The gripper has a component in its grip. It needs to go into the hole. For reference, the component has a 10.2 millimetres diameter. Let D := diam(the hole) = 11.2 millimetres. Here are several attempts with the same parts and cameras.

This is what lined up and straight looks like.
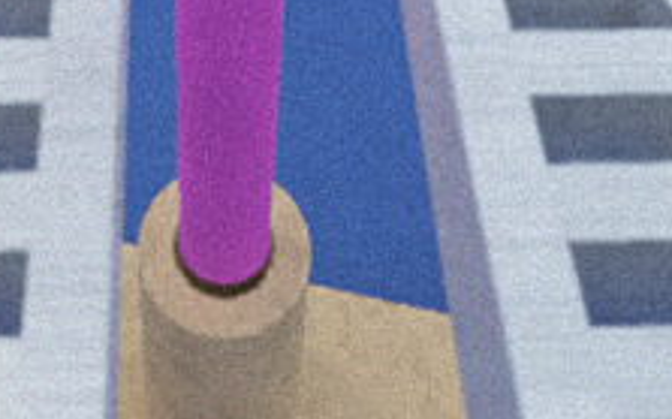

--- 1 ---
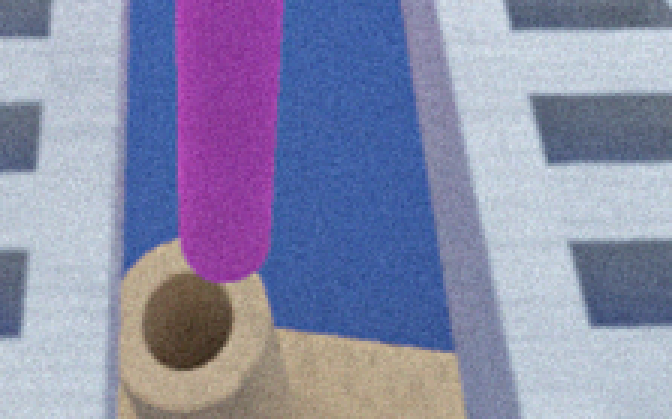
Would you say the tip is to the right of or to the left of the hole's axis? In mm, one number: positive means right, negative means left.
6.9
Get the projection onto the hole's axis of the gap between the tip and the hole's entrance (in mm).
15.5

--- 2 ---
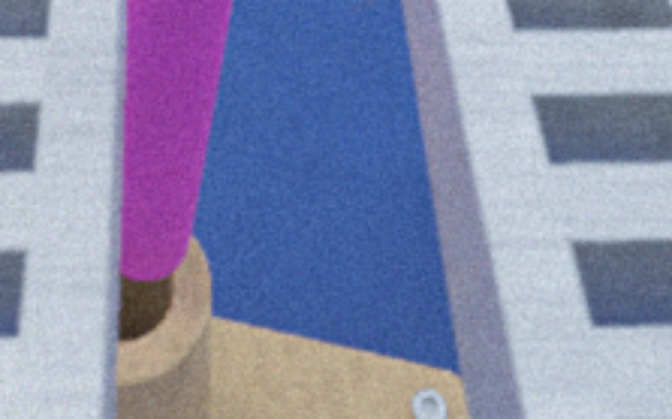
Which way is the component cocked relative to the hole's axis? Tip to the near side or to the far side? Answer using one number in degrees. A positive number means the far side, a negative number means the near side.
1
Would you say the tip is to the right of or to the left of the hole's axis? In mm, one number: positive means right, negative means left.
2.7
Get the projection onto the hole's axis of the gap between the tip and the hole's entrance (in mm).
1.5
